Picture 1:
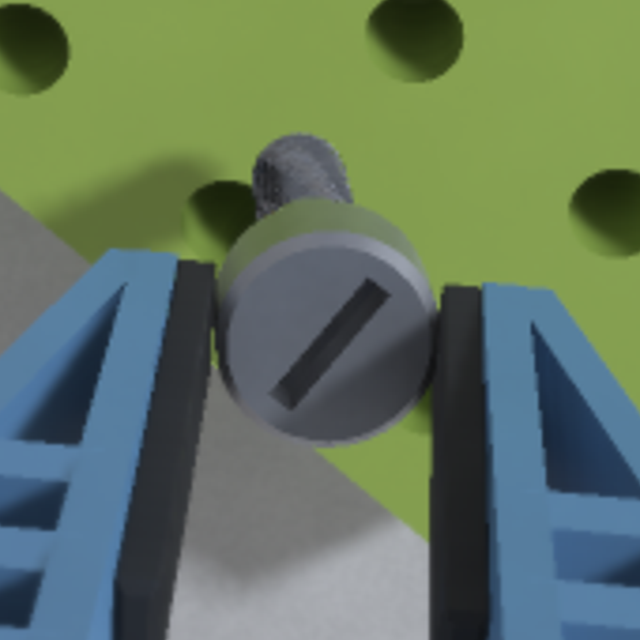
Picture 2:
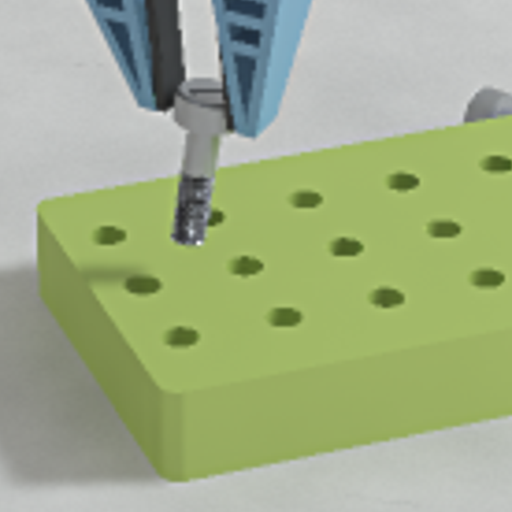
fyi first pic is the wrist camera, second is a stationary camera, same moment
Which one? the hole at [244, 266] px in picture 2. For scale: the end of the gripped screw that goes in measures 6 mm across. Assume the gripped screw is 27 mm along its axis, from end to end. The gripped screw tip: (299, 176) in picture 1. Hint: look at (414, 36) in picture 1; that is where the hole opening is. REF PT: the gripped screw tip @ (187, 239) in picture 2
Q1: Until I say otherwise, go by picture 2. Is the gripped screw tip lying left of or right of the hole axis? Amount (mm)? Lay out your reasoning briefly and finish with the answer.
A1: Leading end at (187, 239), hole at (244, 266)
Gap along the axis ≈ 6.8 mm
Pushed straight in, it lands at (187, 274)
Its miss has a component of 56.5 px left
Scale that way ≈ 5.93 px/mm
Offset = 56.5 / 5.93 = 9.5 mm
Final answer: left, 9.5 mm
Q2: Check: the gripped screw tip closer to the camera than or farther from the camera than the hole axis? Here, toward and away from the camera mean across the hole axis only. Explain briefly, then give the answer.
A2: Picture 2: leading end at (187, 239), hole at (244, 266)
Picture 1: leading end at (299, 176), hole at (414, 36)
Let g be the gap along the axis, d the offset away from picture 2's camera, and s the offset to the right in picture 2
s ≈ -9.5 mm
In picture 2 it looks 4.5 mm out along the axis: 0.87 g + 0.5 d = 4.5
In picture 1 it looks 8.7 mm out along the axis: 0.35 g - 0.84 d - 0.41 s = 8.7
Solving: g = 6.8 mm, d = -2.9 mm
Final answer: closer
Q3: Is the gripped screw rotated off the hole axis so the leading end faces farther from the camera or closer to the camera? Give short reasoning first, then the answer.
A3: Leading end at (187, 239)
20 mm back along its center line: (204, 131)
If it were straight, that would be at (186, 133)
The difference has a component of 3.0 px farther from the camera
At about 2.82 px/mm, that's 3.0 / 2.82 = 1.1 mm
Its back end leans asin(1.1 / 20) = 3° that way, so its leading end points closer to the camera
Final answer: closer
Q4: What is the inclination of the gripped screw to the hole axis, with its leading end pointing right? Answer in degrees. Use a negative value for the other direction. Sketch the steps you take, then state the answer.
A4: Leading end at (187, 239)
20 mm back along its center line: (204, 131)
If it were straight, that would be at (186, 133)
The difference has a component of 17.5 px right
At about 6.07 px/mm, that's 17.5 / 6.07 = 2.9 mm
Its back end leans asin(2.9 / 20) = 8° that way, so its leading end points left
Final answer: -8
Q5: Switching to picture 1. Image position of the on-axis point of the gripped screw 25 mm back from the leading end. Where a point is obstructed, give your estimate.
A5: (326, 326)
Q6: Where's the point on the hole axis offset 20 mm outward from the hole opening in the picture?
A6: (415, 162)
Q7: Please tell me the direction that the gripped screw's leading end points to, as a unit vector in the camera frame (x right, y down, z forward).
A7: [-0.06, -0.15, 0.99]
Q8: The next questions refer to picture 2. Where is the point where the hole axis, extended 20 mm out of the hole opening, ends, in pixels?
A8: (244, 161)
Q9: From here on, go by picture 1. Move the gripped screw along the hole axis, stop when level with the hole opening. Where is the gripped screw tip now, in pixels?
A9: (304, 133)
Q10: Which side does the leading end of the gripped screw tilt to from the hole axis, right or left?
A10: left
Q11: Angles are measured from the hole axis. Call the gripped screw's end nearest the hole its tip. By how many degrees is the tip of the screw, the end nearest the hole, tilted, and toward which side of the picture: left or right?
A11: 6° to the left
